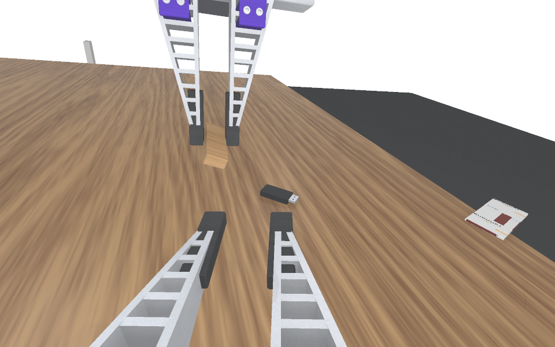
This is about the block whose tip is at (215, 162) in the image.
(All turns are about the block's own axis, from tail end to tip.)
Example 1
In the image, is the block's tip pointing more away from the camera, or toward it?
Toward
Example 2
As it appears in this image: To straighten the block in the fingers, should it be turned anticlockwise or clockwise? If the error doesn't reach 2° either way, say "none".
Anticlockwise
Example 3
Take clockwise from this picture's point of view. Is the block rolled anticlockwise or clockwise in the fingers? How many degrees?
19° clockwise
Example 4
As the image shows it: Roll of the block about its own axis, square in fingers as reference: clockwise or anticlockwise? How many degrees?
19° clockwise
